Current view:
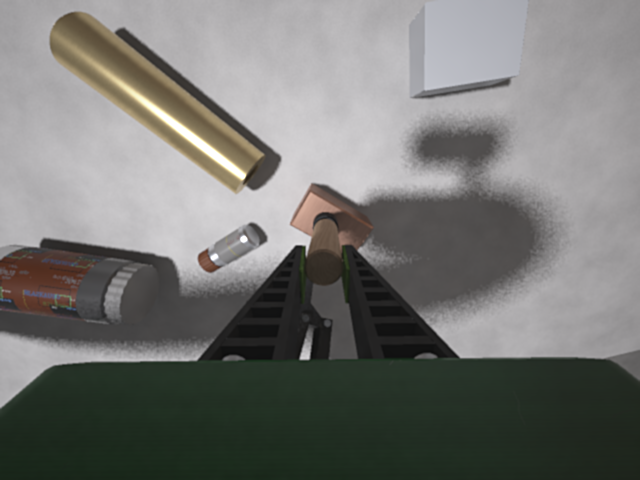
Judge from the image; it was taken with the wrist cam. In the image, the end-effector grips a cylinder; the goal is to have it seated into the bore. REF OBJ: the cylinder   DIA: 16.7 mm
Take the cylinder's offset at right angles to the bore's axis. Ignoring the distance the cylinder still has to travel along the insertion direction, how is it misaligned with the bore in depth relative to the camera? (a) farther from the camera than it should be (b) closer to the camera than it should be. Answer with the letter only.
b

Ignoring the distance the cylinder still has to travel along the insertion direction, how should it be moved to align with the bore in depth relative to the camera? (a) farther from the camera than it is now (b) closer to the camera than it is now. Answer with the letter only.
a

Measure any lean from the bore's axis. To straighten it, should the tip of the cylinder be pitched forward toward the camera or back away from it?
The tip should be pitched forward toward the camera.

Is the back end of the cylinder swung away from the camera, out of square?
No
